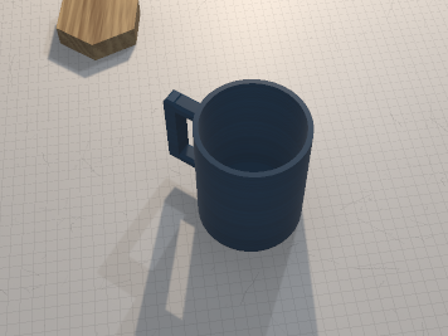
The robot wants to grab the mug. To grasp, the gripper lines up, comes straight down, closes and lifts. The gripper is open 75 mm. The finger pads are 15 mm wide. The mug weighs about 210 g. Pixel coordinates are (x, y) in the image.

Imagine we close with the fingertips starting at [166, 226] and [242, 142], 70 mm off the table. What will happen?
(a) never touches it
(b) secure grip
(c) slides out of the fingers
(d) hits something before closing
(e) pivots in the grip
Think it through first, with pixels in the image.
Way in: clear.
The fingers overlap it by 25 mm from their tips.
Width at the pads: 6 mm
Once gripped, the pads press on it head-on.
Weight: about 210 g
Center of mass: [243, 168], 33 mm horizontally from the middle of where it's gripped
The pads can hold that.
Answer: b
